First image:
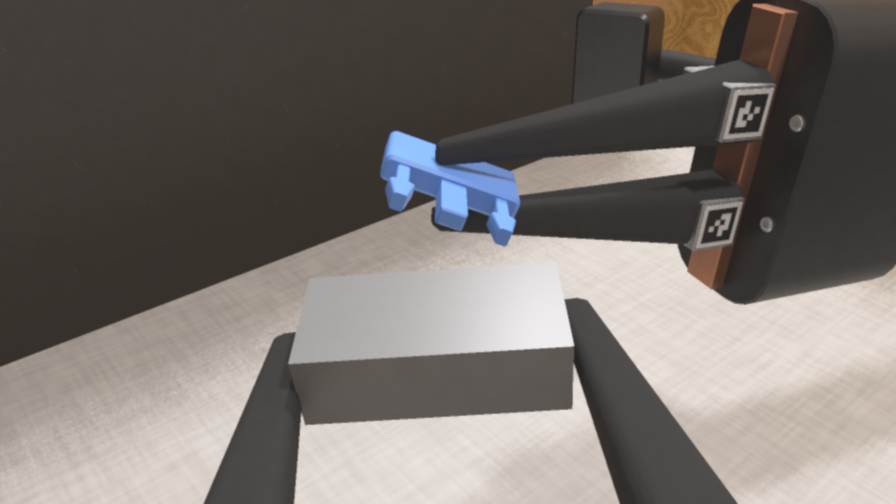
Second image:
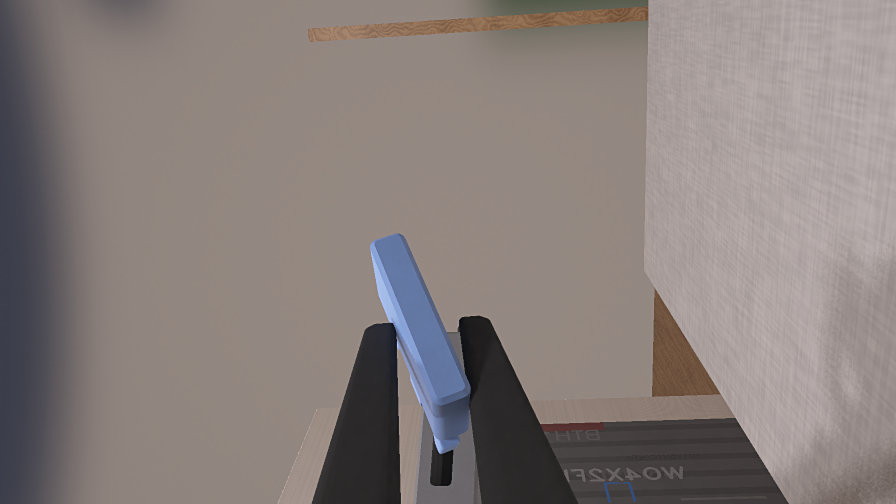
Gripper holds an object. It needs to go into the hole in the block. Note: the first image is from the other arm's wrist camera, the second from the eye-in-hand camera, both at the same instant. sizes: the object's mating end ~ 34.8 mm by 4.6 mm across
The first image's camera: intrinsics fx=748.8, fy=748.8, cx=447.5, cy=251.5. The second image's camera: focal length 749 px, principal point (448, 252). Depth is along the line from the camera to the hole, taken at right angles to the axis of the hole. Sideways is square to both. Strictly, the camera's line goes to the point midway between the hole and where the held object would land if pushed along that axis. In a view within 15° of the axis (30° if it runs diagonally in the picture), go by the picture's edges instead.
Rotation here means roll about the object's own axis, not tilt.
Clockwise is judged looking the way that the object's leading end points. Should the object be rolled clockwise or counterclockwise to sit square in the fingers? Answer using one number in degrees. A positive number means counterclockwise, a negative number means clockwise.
-17
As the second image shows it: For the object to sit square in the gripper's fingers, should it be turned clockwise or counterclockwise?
Clockwise
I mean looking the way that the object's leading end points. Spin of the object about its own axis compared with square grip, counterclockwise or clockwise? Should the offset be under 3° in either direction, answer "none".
Counterclockwise
